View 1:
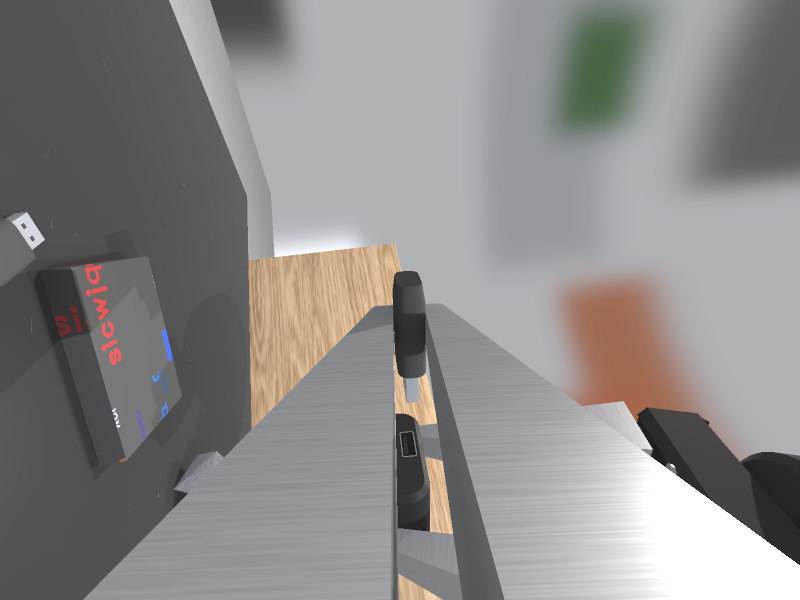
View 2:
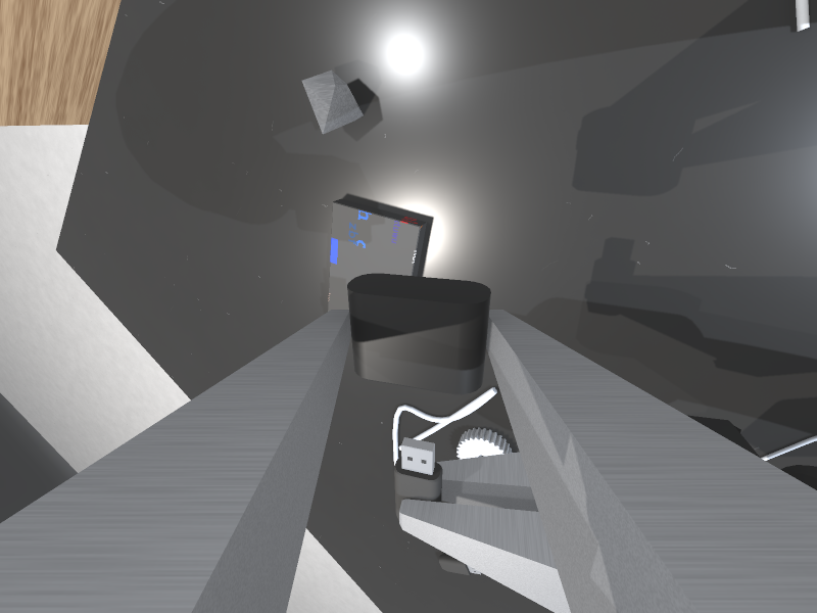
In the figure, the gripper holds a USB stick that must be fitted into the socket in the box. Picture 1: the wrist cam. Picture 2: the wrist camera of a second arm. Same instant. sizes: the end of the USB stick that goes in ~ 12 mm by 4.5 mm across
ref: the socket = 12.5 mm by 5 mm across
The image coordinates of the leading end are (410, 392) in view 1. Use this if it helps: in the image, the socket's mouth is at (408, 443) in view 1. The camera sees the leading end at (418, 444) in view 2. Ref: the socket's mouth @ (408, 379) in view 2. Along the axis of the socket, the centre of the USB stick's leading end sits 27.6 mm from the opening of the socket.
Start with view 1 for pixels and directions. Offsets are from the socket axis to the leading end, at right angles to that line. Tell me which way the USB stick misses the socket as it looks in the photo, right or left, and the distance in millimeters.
Right, 2 millimeters
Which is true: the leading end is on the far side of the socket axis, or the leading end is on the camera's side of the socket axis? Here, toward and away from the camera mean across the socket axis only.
Camera's side
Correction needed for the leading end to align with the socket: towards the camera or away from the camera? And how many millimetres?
4 mm away
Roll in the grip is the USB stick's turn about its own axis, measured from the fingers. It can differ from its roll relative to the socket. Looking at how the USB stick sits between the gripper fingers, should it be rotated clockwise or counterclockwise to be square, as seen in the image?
Clockwise
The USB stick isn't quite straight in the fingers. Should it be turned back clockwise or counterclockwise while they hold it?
It should be turned back clockwise, 4 degrees.
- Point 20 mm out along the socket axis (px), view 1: (406, 402)
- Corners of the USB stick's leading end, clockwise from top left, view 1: (403, 382), (414, 382), (419, 402), (406, 403)
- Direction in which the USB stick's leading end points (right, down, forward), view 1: [0.04, 0.93, 0.37]
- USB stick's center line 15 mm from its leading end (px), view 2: (418, 473)
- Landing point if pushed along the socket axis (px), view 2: (418, 383)
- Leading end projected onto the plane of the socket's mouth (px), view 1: (412, 450)
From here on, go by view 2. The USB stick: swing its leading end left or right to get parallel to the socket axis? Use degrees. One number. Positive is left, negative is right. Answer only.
0
